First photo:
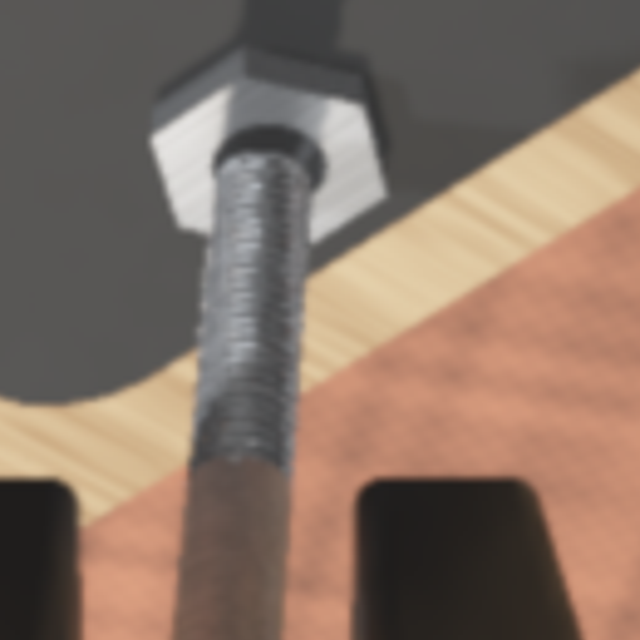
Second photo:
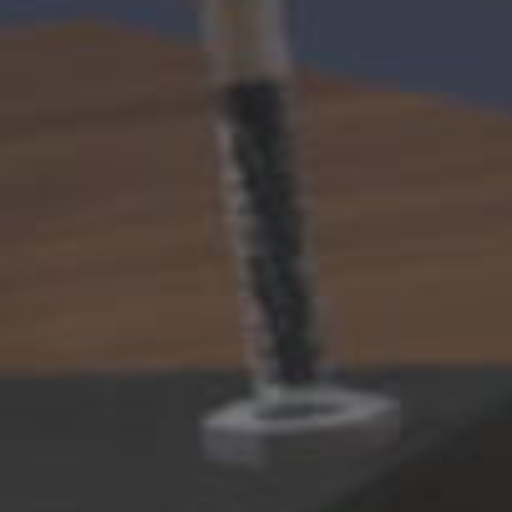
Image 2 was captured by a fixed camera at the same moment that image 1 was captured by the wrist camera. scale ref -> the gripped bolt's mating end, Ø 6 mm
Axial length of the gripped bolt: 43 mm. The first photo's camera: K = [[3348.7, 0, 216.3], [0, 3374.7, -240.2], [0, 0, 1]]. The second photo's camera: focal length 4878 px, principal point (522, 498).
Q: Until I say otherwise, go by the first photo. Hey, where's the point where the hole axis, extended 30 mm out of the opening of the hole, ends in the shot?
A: (264, 569)
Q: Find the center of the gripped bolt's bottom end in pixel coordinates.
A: (263, 187)
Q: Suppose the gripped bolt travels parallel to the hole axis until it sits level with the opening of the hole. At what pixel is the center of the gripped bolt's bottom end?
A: (263, 168)
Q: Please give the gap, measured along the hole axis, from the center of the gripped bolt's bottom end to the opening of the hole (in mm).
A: 2
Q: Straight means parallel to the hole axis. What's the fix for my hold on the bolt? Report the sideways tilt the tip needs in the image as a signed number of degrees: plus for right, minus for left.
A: -3°
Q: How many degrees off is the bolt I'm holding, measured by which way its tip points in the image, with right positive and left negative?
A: 3°
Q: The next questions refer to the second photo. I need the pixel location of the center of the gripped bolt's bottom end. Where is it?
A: (294, 390)
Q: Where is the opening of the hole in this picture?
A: (299, 411)
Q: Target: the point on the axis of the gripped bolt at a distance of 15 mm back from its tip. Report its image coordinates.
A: (265, 188)
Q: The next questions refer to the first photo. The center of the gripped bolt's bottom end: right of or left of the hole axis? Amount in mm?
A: 0 mm
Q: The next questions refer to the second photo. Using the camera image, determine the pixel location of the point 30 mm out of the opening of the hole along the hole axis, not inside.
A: (260, 1)
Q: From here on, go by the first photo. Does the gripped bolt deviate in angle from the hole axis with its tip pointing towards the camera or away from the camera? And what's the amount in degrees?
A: 0 deg
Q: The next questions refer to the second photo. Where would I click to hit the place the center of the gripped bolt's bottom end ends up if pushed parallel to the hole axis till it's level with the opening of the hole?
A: (296, 412)
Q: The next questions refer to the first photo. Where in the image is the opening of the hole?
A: (269, 167)
